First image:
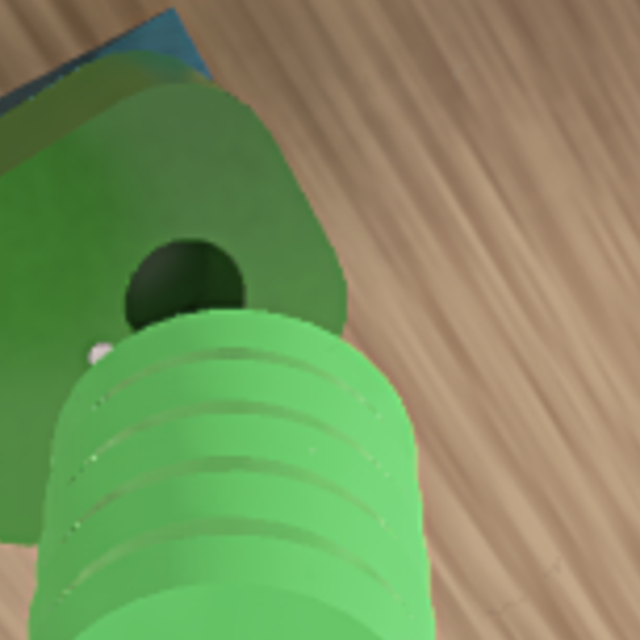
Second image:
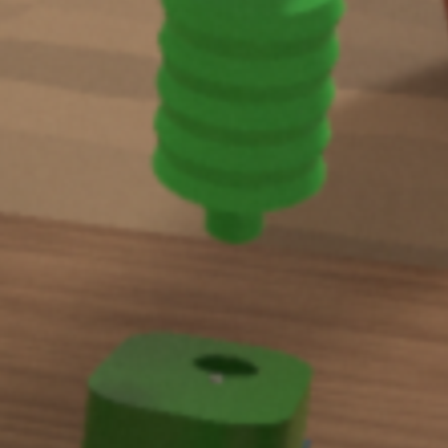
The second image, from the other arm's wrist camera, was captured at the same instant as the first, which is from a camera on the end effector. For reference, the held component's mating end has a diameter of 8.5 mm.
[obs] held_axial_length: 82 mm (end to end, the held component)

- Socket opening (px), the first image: (186, 300)
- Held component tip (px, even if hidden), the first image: (235, 390)
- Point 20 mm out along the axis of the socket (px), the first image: (265, 381)
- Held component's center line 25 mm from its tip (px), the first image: (232, 602)
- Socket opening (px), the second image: (226, 365)
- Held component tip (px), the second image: (232, 227)
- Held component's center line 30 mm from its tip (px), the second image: (248, 36)
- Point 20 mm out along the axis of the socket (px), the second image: (241, 230)
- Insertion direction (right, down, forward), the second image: [-0.10, 0.98, 0.19]
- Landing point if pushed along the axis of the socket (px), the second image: (216, 368)
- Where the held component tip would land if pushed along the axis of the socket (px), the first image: (156, 305)
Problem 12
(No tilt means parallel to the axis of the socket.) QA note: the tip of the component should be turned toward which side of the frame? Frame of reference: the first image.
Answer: Left
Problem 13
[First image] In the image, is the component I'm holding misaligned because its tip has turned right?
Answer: Yes
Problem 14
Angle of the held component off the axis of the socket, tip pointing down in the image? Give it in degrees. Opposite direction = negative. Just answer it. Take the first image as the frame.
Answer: -11.1
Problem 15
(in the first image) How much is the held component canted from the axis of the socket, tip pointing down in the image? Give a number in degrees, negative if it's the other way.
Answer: -11.1
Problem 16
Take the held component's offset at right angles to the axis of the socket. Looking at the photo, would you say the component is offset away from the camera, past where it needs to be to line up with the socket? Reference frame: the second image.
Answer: No
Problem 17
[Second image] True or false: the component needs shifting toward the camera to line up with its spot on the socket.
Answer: False
